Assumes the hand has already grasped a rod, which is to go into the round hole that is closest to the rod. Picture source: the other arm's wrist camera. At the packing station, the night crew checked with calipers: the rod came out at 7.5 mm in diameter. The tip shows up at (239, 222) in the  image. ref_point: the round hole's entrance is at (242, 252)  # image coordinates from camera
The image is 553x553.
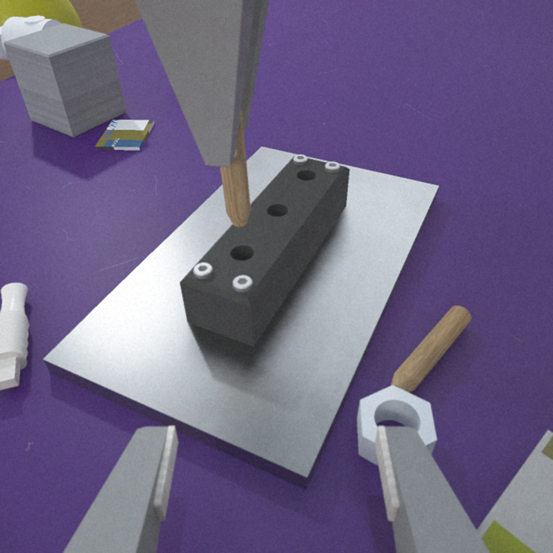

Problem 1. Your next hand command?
It's lined up and straight, so push it straight in.
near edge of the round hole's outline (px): (242, 260)
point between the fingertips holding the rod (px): (228, 147)
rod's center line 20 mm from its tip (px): (233, 165)
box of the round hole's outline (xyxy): [230, 245, 254, 260]
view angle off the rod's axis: 53°
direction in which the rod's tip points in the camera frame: [0.04, 0.73, 0.69]

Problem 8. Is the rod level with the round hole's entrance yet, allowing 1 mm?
no
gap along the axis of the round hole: 12.1 mm
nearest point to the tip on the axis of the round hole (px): (239, 222)
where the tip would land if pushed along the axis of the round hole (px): (242, 252)
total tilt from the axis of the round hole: 2°
